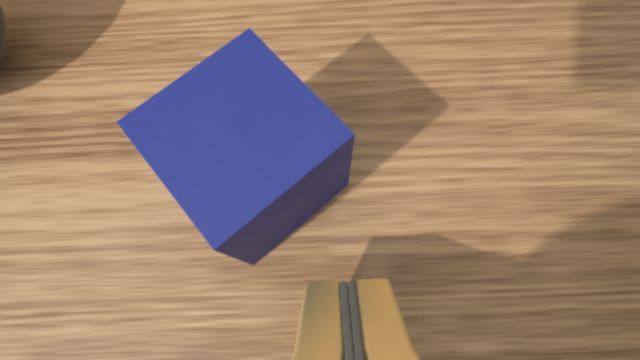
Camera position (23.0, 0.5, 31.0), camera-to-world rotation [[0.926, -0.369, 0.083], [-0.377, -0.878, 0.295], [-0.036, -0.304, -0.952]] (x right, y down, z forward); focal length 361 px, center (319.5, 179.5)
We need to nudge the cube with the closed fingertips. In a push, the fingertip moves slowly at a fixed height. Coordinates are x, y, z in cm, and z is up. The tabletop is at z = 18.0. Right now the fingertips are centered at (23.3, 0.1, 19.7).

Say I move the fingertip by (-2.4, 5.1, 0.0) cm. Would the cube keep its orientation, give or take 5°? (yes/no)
no

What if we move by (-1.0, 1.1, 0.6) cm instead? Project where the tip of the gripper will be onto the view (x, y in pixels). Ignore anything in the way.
(300, 284)

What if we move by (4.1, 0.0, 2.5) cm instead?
(510, 241)
